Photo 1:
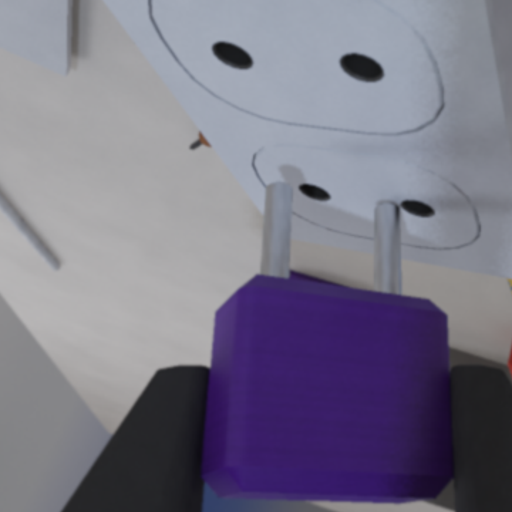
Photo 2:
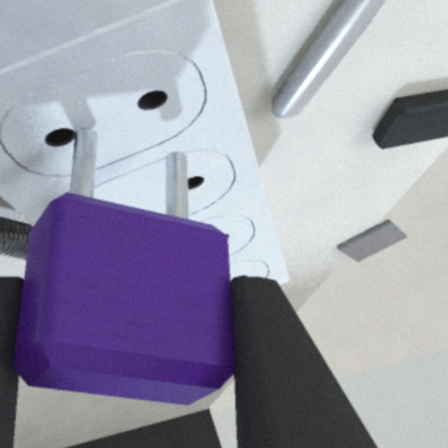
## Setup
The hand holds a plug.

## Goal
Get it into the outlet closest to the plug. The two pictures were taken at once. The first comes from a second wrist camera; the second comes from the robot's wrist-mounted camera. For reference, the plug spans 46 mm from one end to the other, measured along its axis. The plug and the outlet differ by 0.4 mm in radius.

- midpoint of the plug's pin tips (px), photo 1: (334, 196)
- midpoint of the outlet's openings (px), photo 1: (364, 200)
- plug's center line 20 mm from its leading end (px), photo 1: (332, 316)
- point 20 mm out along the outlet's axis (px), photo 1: (328, 308)
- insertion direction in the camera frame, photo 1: [0.29, -0.85, 0.44]
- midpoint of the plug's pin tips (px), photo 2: (132, 144)
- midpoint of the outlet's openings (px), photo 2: (106, 119)
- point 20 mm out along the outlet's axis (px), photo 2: (134, 208)
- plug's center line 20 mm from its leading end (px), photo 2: (129, 237)
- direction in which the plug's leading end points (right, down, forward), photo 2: [0.00, -0.81, 0.59]
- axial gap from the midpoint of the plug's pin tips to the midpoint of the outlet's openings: 3 mm
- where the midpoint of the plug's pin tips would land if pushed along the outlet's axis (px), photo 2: (128, 130)
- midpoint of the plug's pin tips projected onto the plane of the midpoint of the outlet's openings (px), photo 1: (341, 179)

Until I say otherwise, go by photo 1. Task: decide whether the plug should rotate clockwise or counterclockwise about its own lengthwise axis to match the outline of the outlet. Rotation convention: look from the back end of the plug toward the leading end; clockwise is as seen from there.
counterclockwise

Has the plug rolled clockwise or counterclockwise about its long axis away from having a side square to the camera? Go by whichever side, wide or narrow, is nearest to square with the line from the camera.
clockwise

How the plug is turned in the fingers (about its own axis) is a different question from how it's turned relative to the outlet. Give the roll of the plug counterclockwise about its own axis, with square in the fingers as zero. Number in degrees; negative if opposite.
-25

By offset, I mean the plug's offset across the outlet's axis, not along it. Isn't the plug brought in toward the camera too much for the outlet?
Yes

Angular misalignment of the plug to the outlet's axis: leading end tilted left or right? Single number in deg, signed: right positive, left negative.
-17
